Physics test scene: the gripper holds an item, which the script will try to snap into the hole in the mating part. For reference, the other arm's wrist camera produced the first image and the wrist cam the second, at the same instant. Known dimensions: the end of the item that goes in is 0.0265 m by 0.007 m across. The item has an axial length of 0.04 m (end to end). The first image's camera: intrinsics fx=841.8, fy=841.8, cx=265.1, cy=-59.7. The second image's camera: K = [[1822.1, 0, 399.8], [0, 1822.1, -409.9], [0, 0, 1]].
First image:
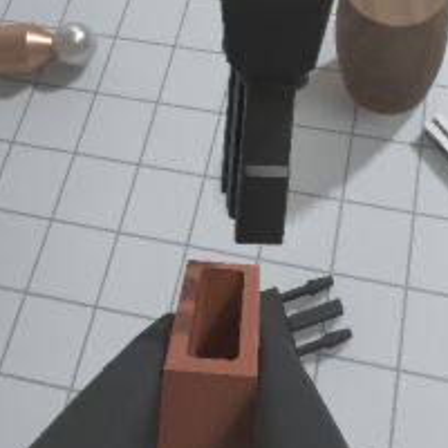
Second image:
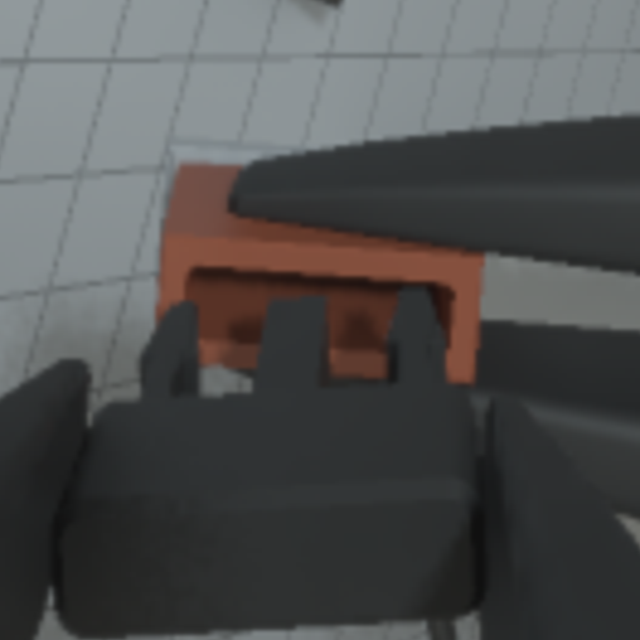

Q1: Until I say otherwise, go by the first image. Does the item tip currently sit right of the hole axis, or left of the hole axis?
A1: Right
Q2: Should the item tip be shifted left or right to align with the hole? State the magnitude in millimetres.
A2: Left, 4 mm
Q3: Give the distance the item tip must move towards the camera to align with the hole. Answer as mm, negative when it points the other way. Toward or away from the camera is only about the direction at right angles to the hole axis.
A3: 2
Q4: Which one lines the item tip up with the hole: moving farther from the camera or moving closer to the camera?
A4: Closer
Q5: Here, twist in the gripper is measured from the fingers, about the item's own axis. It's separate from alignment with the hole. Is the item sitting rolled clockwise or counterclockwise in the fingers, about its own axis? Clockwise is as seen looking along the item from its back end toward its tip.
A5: Counterclockwise
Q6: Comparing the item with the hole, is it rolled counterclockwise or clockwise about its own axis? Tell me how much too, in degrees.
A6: Counterclockwise, 8°
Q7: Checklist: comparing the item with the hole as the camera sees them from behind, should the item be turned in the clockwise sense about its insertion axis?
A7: Yes
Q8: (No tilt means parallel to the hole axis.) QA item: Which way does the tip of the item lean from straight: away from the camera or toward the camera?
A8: The tip leans 3° toward the camera.
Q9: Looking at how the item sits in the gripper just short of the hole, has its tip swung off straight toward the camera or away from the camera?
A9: Its tip has swung 3° toward the camera.
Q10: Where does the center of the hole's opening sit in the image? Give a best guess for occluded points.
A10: (218, 309)
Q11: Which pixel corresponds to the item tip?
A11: (249, 214)
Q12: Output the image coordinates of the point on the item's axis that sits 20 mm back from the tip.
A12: (259, 87)
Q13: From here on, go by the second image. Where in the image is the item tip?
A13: (300, 333)
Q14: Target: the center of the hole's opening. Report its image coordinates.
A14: (318, 311)
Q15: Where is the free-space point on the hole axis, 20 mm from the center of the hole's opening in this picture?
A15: (319, 399)
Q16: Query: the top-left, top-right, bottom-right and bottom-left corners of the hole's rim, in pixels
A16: (186, 264), (456, 283), (449, 357), (180, 339)
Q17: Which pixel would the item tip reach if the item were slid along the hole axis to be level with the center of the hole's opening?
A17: (301, 273)
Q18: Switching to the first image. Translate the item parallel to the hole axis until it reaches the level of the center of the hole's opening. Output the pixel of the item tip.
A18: (241, 304)
